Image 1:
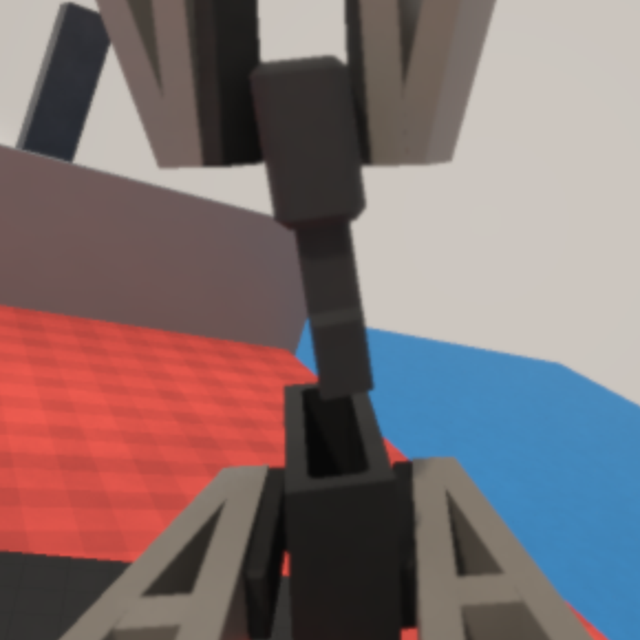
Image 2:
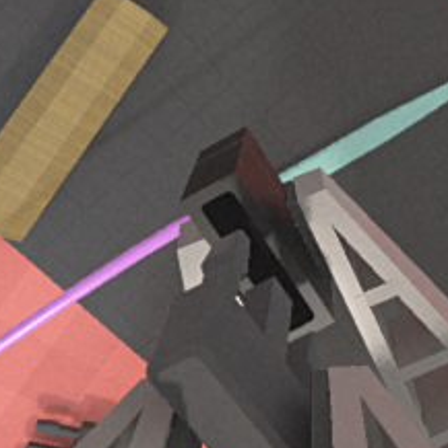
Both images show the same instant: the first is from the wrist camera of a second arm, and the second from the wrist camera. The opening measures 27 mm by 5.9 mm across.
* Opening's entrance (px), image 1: [331, 424]
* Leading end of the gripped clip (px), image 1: [338, 353]
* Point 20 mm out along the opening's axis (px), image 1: [323, 245]
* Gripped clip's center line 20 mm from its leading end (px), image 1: [310, 169]
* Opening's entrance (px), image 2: [260, 264]
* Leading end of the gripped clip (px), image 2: [269, 294]
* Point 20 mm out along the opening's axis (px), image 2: [253, 329]
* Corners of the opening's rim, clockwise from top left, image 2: [198, 206], [231, 188], [317, 318], [287, 334]
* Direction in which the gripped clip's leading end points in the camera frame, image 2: [-0.07, -0.39, 0.92]
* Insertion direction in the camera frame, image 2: [-0.13, -0.29, 0.95]
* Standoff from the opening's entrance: 8.4 mm
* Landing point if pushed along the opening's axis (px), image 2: [271, 269]
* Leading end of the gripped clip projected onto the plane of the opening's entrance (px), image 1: [342, 429]
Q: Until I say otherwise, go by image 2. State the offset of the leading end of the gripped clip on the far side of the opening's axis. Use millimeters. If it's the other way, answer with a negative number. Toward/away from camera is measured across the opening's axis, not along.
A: 0.7
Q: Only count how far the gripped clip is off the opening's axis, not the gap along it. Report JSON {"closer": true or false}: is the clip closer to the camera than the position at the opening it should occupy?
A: {"closer": false}
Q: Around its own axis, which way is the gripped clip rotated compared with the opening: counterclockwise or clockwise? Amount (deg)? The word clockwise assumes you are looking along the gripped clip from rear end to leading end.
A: 0°
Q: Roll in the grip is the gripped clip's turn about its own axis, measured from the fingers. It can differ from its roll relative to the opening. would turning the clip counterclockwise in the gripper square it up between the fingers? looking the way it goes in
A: no
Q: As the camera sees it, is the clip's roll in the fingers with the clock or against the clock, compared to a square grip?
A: against the clock
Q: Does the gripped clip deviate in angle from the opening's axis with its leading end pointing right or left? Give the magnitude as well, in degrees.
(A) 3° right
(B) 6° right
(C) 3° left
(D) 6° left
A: A
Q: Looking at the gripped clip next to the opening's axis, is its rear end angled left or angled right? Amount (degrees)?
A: 3° left
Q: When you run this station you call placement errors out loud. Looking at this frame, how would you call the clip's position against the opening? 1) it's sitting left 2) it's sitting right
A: 2
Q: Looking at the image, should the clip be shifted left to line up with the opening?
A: Yes
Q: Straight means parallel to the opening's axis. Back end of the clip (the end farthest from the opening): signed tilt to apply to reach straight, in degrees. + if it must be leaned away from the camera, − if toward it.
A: -6°
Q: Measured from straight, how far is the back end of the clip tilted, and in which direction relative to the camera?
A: 6°, away from the camera
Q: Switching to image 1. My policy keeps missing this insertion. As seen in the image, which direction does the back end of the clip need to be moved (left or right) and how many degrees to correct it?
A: Right, 6 degrees
